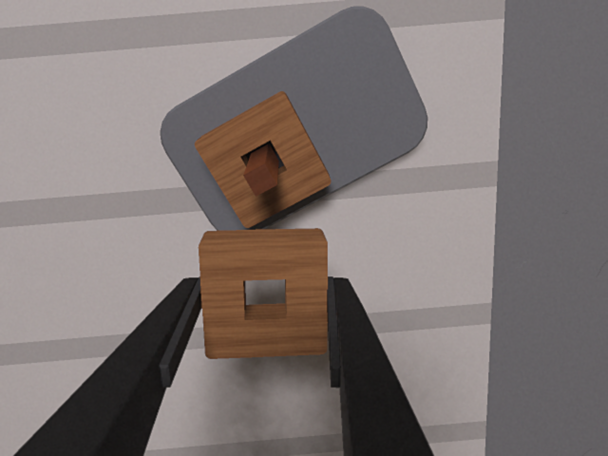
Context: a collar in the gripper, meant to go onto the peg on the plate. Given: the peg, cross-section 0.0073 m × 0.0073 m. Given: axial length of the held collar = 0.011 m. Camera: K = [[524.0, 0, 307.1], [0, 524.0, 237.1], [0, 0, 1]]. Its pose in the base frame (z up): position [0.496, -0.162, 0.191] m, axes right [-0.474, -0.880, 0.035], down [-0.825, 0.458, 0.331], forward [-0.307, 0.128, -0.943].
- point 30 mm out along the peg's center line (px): (253,208)
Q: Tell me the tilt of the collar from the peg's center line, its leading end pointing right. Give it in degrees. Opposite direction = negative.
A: -1.6
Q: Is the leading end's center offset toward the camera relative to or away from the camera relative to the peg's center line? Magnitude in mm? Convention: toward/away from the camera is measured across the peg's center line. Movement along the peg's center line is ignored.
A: away, 29.5 mm
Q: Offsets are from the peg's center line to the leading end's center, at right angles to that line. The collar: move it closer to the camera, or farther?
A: Closer
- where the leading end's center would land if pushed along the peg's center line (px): (266,274)
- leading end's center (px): (265,285)
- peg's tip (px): (260,180)
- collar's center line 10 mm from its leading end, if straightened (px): (263,300)
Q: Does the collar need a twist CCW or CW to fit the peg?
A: It needs a 28.2° twist CCW.
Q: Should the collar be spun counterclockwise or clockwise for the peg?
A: Counterclockwise
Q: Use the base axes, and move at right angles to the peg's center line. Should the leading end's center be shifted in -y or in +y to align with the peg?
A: -y
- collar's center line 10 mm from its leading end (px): (265,298)
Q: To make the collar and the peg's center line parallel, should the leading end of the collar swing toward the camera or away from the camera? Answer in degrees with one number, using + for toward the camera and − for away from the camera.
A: 4.4
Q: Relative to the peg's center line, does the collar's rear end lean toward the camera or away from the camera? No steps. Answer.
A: toward
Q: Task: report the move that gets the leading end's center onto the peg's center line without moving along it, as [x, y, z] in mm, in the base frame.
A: [26.9, -13.3, 0.0]
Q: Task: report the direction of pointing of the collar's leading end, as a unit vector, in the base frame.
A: [-0.04, 0.07, -1.00]
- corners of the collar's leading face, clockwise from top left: (202,230), (323,227), (323,337), (209,341)
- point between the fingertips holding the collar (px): (266,284)
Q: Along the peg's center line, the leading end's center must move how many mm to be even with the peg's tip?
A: Unclear when looking along the axis: roughly 6 to 23 mm. A look from the side would help.
